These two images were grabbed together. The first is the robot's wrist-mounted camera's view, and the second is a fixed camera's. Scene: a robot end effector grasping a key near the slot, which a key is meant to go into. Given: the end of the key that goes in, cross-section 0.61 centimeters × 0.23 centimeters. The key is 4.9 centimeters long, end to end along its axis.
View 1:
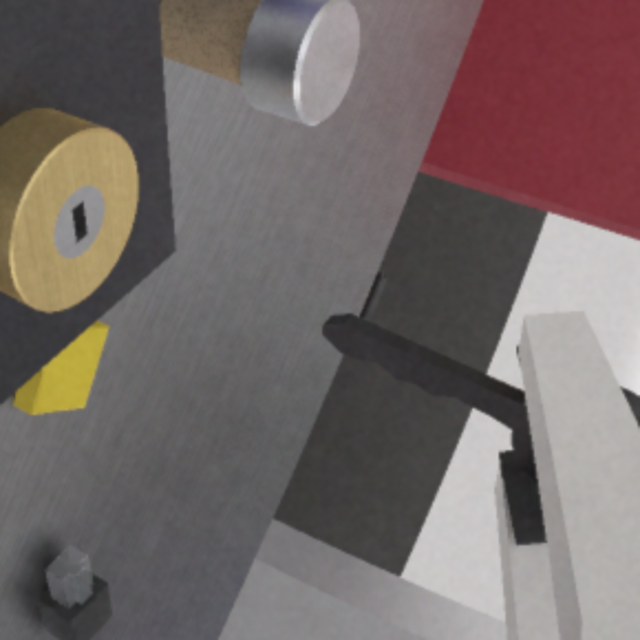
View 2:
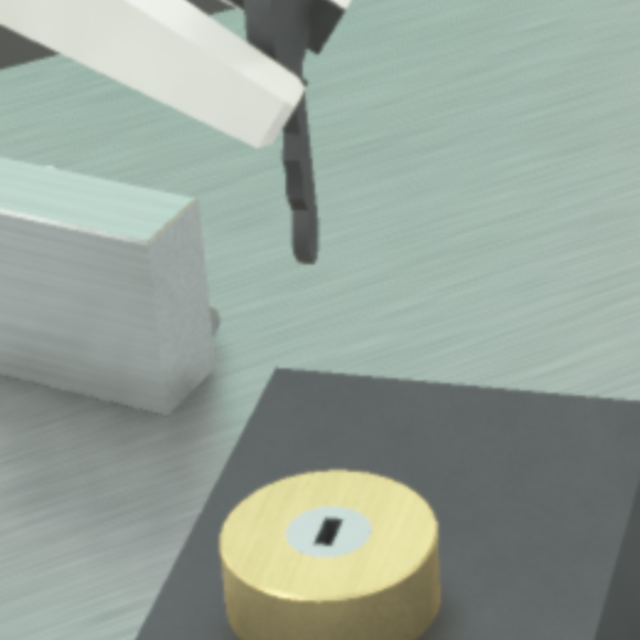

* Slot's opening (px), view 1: (79, 222)
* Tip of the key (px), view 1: (326, 324)
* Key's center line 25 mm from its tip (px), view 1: (492, 400)
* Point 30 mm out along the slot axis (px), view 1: (239, 289)
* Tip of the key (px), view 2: (308, 259)
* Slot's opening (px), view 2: (328, 531)
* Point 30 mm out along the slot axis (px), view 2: (314, 350)
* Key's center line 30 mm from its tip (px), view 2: (286, 62)
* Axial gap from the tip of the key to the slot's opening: 44 mm
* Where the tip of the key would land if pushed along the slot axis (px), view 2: (328, 532)
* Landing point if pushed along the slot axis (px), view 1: (80, 222)

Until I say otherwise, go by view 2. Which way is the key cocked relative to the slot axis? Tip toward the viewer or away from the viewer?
Away

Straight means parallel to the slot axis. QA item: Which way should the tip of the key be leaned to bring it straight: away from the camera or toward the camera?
The tip should be leaned 5° toward the camera.

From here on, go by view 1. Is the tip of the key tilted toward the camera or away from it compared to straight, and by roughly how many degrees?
Toward the camera, 4°

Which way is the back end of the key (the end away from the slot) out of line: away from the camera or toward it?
Away from the camera

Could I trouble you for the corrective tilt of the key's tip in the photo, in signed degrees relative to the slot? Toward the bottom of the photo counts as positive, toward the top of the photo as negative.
+3°

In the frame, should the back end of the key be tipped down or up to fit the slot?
up
